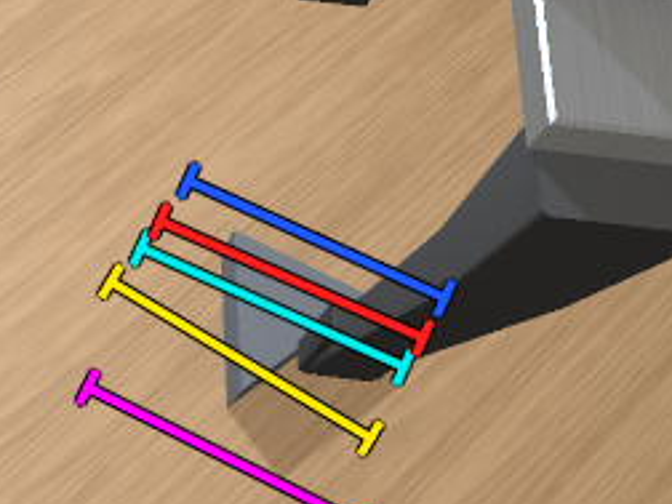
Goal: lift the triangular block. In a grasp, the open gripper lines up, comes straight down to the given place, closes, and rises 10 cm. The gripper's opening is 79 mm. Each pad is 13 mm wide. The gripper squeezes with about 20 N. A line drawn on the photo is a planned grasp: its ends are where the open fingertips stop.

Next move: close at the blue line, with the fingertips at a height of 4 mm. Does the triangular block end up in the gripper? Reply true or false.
false
